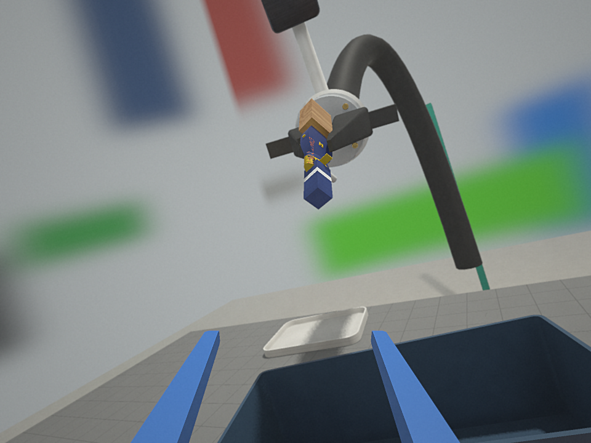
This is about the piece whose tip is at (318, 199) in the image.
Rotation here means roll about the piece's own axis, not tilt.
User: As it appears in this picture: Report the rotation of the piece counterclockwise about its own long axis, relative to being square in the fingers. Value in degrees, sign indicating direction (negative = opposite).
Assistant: 30

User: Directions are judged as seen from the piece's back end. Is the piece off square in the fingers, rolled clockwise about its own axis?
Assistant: yes

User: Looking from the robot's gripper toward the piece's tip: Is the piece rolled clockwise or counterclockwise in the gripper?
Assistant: clockwise
